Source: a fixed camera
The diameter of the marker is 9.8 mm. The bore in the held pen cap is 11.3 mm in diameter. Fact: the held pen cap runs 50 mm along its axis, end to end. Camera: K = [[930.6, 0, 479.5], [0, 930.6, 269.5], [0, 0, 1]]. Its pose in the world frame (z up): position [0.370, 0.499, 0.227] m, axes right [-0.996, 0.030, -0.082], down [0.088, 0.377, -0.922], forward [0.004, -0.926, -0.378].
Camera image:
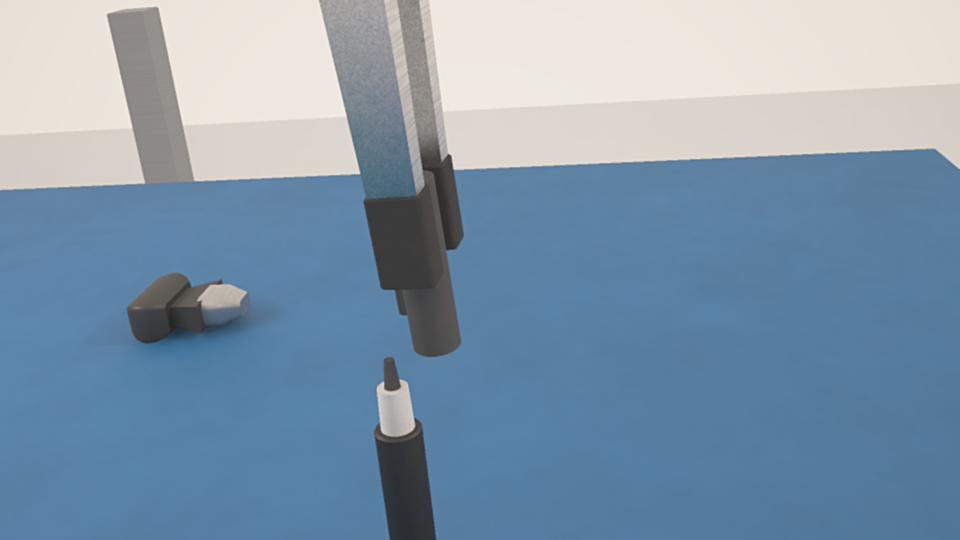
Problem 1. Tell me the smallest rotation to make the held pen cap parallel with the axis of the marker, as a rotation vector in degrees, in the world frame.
[2, -3, 0]
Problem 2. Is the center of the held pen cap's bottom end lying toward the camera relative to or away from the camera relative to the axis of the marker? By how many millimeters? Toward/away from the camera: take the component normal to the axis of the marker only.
0.1 mm away
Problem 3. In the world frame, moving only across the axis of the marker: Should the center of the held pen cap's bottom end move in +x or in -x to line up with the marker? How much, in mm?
14.0 mm +x
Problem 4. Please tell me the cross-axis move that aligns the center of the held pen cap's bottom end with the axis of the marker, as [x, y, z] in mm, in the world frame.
[14.0, 1.4, 0.0]
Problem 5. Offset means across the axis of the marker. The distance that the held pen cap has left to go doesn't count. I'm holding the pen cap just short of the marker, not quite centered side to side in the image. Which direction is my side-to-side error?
Rightward.
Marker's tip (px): (388, 359)
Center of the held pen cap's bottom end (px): (437, 345)
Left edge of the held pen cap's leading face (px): (413, 349)
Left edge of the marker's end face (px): (383, 360)
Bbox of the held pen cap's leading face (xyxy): [413, 333, 461, 357]
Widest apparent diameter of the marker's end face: 10 px
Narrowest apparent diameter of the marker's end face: 5 px
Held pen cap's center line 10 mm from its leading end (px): (431, 313)
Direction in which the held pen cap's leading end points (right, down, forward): [0.14, 0.91, 0.40]
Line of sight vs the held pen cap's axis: 62 degrees
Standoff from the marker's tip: 2.4 mm
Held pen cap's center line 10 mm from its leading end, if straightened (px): (433, 313)
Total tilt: 4 degrees
